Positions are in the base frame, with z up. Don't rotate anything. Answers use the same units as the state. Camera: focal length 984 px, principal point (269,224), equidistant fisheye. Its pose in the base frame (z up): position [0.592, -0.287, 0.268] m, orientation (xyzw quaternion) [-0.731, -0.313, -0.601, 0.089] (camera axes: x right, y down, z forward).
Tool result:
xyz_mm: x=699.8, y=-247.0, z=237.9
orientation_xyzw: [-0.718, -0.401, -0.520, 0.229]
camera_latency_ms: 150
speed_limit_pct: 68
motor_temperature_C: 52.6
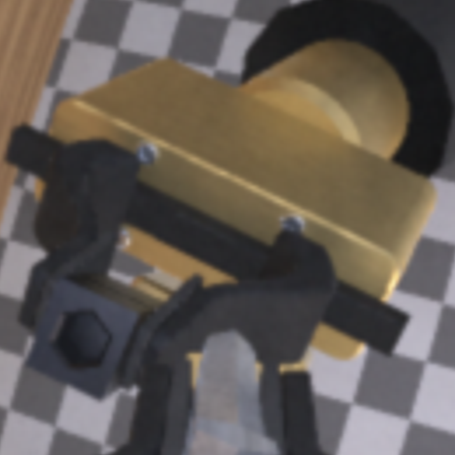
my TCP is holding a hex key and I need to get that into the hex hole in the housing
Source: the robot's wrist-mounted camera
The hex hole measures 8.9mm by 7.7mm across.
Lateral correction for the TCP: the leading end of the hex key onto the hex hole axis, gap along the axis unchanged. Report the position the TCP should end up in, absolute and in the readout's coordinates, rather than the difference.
x=697.9, y=-252.8, z=215.5
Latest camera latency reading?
150 ms
